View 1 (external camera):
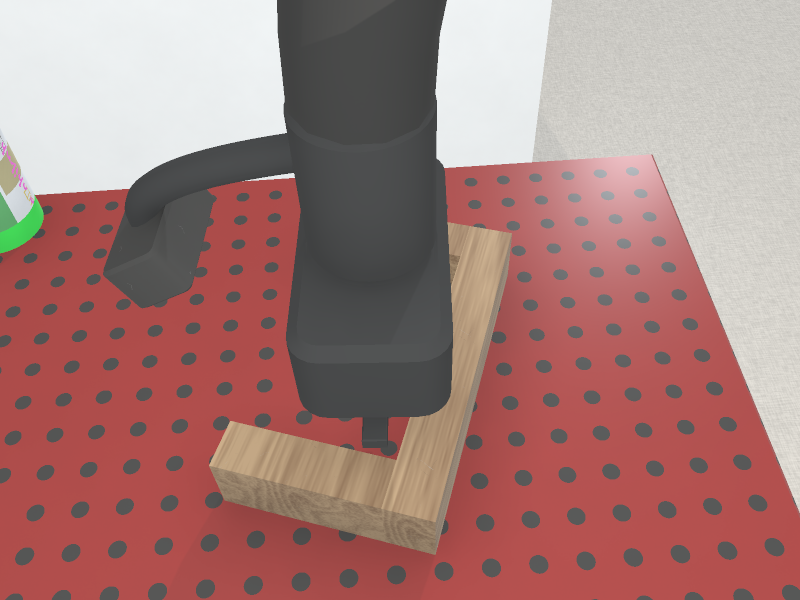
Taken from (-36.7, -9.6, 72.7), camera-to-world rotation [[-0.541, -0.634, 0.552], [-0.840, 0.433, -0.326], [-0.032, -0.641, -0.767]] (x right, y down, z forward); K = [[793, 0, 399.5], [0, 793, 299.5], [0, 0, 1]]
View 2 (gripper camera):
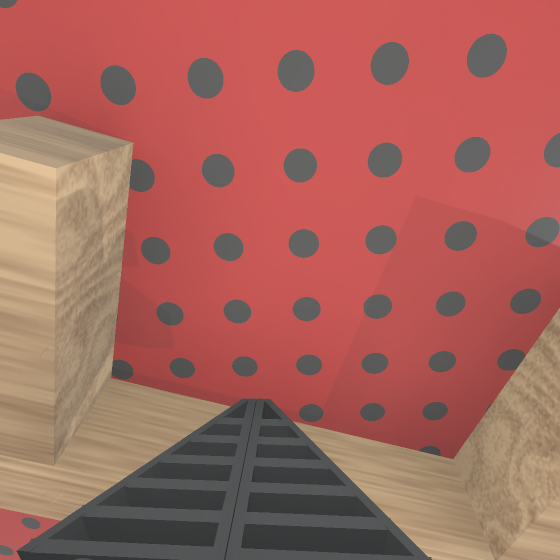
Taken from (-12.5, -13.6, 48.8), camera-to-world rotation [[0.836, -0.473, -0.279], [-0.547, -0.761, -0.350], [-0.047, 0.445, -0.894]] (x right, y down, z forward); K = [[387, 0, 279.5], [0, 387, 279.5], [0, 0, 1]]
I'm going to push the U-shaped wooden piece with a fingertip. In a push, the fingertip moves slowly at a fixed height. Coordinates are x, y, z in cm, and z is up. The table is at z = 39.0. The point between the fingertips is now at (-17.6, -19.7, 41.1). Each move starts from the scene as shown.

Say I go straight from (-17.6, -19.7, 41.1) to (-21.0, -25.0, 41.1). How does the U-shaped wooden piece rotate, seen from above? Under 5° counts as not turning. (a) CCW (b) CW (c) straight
a

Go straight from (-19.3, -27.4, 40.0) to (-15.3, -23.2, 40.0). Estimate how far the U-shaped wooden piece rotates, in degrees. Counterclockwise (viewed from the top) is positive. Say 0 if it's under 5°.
23
